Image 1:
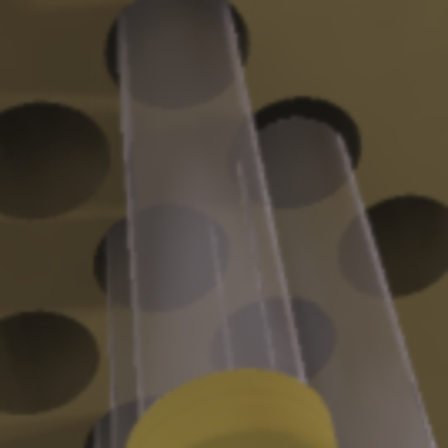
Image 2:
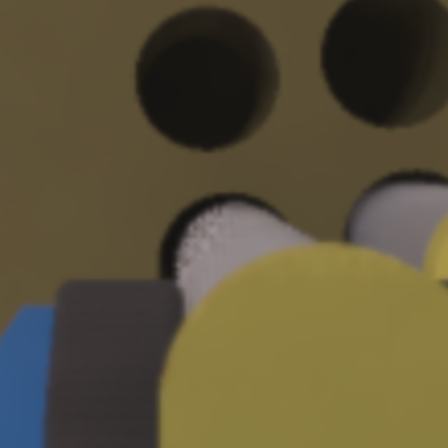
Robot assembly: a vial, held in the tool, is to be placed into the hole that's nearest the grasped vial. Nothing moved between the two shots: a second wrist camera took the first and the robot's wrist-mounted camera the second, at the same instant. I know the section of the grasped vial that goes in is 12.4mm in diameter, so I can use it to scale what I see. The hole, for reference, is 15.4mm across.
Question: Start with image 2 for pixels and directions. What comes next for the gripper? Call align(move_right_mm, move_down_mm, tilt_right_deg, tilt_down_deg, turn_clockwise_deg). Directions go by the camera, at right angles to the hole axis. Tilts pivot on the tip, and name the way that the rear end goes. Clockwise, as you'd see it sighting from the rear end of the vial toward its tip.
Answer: align(-0.7, 0.3, 0, 0, 0)
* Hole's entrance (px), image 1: (295,153)
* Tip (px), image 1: (291,159)
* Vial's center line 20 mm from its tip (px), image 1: (319,275)
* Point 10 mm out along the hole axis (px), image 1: (308,208)
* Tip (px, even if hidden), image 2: (236,261)
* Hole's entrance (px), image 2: (229,264)
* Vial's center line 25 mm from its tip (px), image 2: (246,278)
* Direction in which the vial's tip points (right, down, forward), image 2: [0.00, -0.02, 1.00]
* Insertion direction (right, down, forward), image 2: [0.00, -0.02, 1.00]
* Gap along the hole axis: 0 mm
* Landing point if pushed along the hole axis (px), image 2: (236,261)
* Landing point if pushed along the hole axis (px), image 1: (291,158)
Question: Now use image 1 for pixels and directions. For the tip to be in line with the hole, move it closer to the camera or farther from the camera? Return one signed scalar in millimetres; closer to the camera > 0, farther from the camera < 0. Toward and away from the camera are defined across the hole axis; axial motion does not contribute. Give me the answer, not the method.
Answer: 1
